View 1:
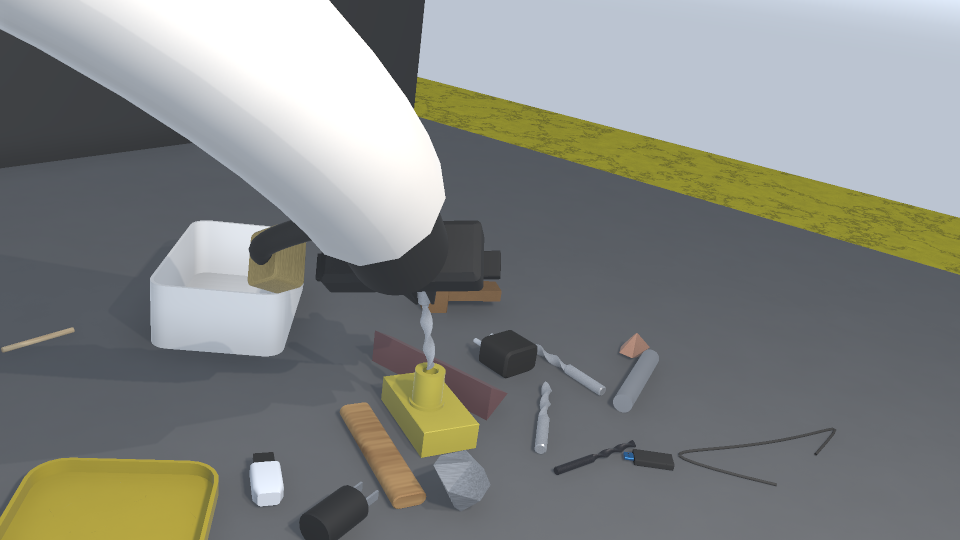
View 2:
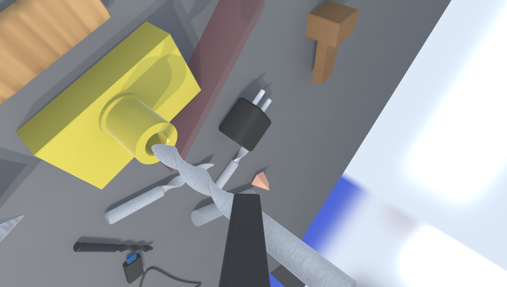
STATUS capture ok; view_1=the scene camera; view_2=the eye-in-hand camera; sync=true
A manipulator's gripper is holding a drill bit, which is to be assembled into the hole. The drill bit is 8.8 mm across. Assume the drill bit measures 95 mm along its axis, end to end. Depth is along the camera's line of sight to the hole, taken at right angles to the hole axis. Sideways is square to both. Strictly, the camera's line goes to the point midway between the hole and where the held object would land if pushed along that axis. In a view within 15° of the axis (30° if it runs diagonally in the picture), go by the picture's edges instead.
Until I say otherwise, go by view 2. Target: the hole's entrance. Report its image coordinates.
[157, 143]
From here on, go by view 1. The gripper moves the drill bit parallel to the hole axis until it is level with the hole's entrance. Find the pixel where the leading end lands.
[430, 370]
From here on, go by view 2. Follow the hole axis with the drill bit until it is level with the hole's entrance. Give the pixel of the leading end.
[156, 144]
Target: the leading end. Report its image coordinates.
[160, 147]
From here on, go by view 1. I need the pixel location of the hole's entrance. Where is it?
[430, 369]
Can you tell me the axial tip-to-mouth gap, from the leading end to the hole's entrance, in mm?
3 mm
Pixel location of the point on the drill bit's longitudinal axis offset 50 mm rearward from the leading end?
[424, 305]
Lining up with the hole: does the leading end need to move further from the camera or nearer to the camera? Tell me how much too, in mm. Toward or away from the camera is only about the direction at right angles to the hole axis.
further, 1 mm
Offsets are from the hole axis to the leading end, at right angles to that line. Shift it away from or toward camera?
Away
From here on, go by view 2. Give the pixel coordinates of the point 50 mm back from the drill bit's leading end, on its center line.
[232, 205]
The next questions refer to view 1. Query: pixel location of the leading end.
[430, 366]
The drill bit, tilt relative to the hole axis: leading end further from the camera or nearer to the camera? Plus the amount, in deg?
further, 5°
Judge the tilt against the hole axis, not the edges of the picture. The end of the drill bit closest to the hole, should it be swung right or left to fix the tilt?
It should be swung left.
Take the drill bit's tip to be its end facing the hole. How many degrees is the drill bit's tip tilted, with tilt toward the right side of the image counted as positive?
10°
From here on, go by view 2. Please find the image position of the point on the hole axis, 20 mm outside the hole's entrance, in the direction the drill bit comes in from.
[185, 167]
